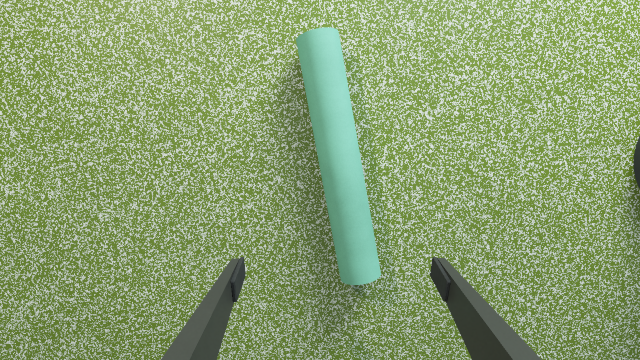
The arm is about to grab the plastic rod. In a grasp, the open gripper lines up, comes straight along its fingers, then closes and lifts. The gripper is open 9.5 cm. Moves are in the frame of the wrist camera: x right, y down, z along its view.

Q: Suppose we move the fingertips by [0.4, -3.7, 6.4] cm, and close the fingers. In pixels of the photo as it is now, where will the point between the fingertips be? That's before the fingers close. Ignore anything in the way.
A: [339, 189]

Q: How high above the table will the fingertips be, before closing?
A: 1.7 cm

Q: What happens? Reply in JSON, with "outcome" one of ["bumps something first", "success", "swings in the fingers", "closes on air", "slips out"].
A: {"outcome": "success"}
